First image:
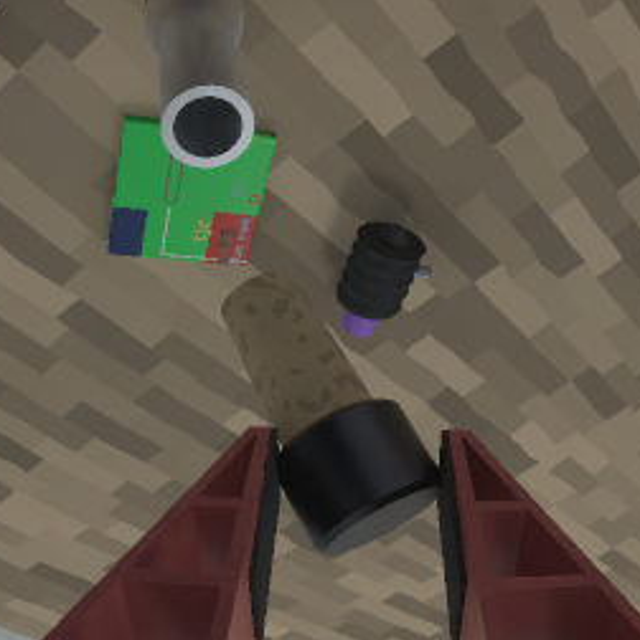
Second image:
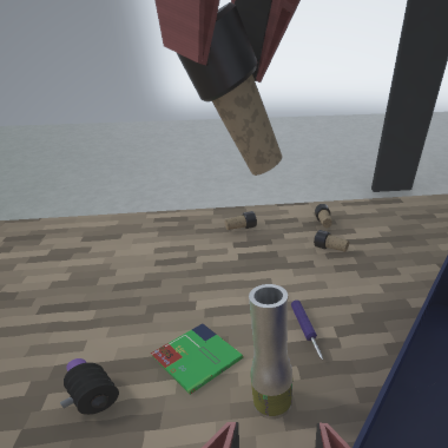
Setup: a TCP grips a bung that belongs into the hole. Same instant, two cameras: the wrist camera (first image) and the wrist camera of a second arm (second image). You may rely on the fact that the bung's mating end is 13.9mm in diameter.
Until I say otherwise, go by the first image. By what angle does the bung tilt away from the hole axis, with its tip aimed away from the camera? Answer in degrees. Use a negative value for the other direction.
-20
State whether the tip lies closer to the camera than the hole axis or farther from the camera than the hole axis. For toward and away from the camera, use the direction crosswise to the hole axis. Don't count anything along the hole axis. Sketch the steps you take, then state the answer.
The first image: tip at [258, 297], hole at [207, 127]
The second image: tip at [266, 164], hole at [268, 295]
Let g be the gap along the axis, d the offset away from the first image's camera, and s the offset to the right in the first image
s ≈ 3.9 mm
In the first image it looks 25.8 mm out along the axis: 0.48 g + 0.88 d - 0.02 s = 25.8
In the second image it looks 45.5 mm out along the axis: 0.8 g + 0.29 d - 0.52 s = 45.5
Solving: g = 60.8 mm, d = -3.7 mm
So: closer
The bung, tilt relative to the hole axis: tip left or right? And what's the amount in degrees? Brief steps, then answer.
Tip at [258, 297]
30 mm back along its center line: [354, 469]
If it were straight, that would be at [290, 452]
The difference has a component of 63.2 px right
At about 7.78 px/mm, that's 63.2 / 7.78 = 8.1 mm
Its back end leans asin(8.1 / 30) = 16° that way, so its tip points left
So: left, 16 degrees
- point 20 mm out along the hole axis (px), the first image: [214, 178]
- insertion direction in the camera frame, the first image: [-0.23, -0.59, 0.77]
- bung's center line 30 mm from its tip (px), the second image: [219, 61]
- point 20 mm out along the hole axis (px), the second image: [267, 259]
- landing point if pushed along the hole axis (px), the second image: [271, 301]
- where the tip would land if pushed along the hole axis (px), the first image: [224, 109]
